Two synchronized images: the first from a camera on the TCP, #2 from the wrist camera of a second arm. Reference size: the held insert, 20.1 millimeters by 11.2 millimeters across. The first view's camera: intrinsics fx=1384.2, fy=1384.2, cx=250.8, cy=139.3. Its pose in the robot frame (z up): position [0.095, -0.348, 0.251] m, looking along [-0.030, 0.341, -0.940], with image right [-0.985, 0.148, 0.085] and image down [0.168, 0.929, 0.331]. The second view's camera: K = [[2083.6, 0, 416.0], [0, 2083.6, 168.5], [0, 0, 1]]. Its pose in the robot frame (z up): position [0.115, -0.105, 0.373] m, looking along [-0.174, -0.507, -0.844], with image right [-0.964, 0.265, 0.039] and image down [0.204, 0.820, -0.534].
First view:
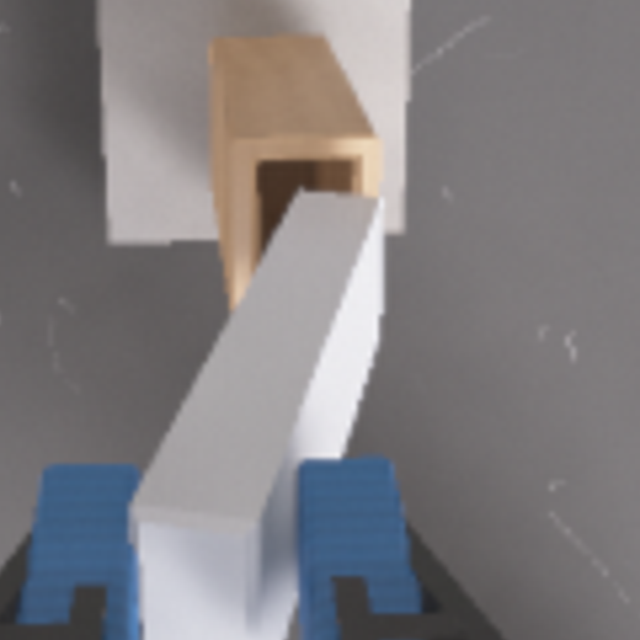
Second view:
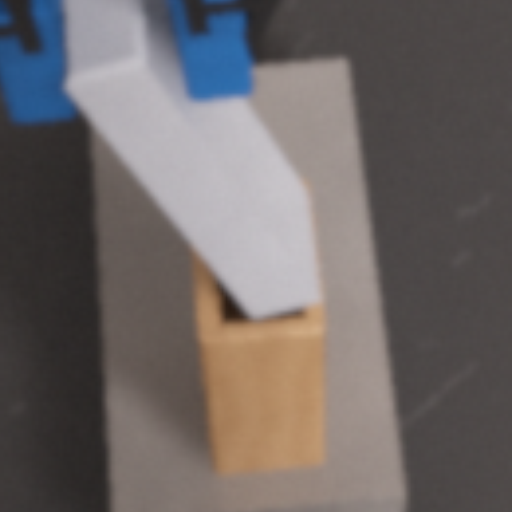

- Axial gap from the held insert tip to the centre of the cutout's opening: 2.9 mm
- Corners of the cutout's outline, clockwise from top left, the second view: (209, 203), (288, 196), (301, 313), (220, 320)
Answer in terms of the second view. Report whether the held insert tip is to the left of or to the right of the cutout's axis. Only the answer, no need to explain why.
Right
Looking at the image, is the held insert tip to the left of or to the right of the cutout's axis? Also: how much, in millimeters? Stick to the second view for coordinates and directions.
4.5 mm right
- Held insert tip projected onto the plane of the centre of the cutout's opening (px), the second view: (283, 266)
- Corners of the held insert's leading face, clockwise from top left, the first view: (307, 195), (376, 200), (373, 323), (307, 317)
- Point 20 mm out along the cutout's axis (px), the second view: (251, 192)
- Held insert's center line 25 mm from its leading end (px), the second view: (228, 184)
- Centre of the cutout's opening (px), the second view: (254, 257)
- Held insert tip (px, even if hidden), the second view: (283, 257)
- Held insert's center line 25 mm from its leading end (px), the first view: (304, 348)
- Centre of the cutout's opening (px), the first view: (306, 237)
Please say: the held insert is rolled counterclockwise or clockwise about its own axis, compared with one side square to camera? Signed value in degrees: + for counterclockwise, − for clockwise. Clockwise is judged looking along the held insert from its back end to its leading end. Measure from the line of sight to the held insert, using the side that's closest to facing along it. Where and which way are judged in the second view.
-26
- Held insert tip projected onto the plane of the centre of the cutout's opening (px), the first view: (337, 251)
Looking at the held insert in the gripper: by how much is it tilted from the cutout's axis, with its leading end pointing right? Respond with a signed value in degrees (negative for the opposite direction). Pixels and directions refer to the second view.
18
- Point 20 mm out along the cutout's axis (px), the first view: (326, 303)
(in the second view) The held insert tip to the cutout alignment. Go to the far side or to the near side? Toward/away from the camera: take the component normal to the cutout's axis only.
Far side
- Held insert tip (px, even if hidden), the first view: (340, 260)
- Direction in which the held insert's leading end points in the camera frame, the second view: [0.27, 0.47, 0.84]
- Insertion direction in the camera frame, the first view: [-0.09, -0.33, 0.94]
